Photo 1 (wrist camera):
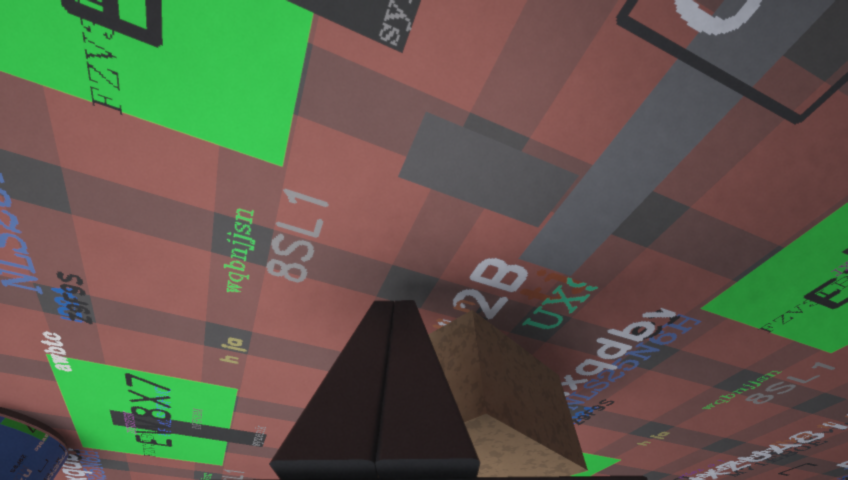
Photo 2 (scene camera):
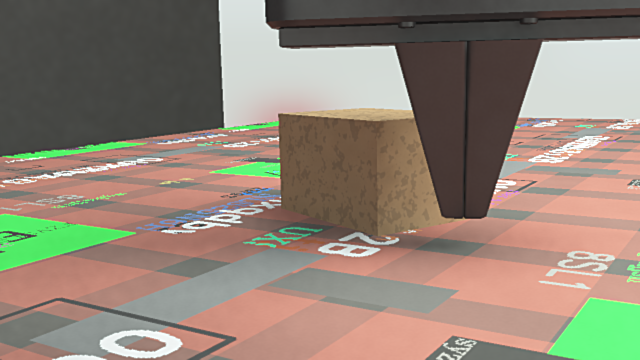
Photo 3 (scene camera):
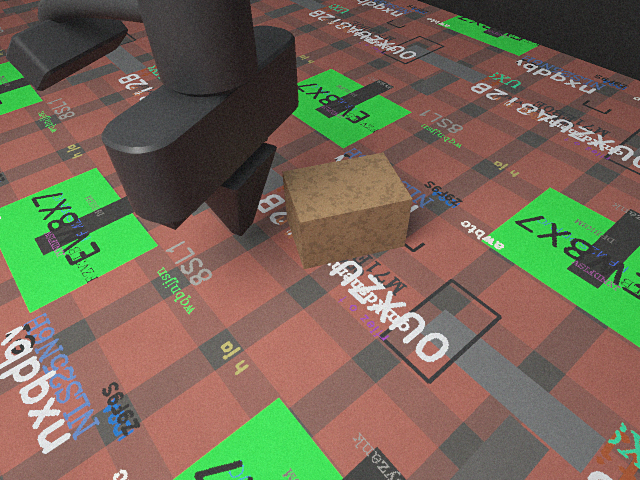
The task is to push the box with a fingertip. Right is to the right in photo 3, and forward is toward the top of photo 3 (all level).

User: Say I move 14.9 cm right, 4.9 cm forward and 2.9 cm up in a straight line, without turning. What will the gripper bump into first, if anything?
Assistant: The box
